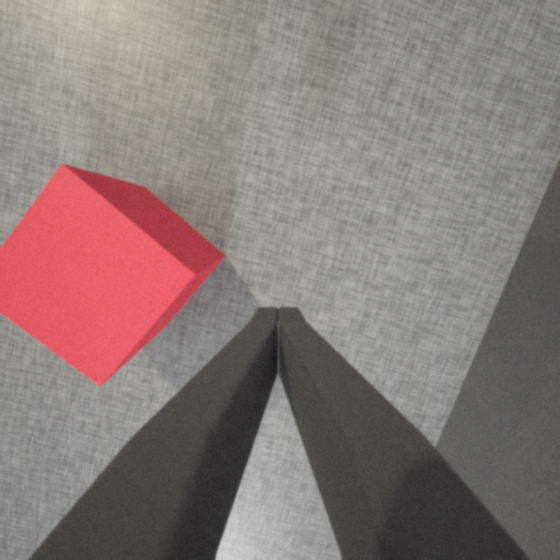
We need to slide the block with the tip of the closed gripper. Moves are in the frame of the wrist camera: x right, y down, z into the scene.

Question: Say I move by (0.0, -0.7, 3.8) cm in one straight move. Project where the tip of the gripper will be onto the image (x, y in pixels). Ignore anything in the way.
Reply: (277, 308)

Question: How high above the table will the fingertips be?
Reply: 1.3 cm

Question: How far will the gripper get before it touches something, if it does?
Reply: All the way

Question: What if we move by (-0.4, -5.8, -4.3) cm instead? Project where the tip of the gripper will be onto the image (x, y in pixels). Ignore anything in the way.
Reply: (263, 171)

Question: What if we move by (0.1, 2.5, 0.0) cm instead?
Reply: (280, 387)

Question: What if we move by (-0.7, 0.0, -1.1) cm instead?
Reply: (260, 336)

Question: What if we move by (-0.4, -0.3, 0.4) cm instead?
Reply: (269, 322)
